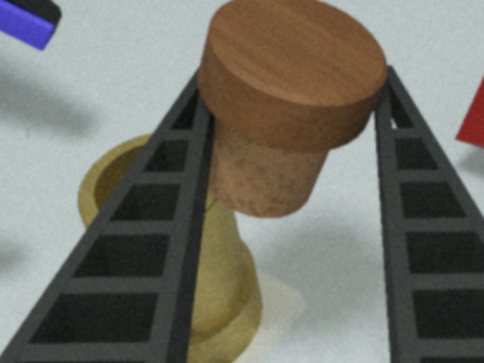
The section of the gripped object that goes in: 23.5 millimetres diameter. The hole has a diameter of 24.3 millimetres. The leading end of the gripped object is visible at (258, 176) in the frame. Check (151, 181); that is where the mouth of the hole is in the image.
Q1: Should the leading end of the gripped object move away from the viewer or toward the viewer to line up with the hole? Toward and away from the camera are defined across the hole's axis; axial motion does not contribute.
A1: Away
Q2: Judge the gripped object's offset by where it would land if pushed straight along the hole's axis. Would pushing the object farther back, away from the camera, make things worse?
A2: No
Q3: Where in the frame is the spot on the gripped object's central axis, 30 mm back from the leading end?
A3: (295, 57)
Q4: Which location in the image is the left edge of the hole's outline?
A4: (93, 197)
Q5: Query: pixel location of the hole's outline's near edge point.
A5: (158, 224)
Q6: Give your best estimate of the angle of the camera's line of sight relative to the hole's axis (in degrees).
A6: 46°
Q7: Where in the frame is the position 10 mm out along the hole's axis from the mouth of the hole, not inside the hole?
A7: (141, 148)
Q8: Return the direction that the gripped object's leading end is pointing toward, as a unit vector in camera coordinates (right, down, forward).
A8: [-0.27, 0.82, 0.51]
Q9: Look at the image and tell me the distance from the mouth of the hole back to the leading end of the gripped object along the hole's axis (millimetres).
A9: 8 mm
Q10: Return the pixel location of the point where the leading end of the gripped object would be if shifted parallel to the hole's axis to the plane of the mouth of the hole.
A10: (263, 202)
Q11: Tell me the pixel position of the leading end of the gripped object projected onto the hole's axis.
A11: (143, 156)
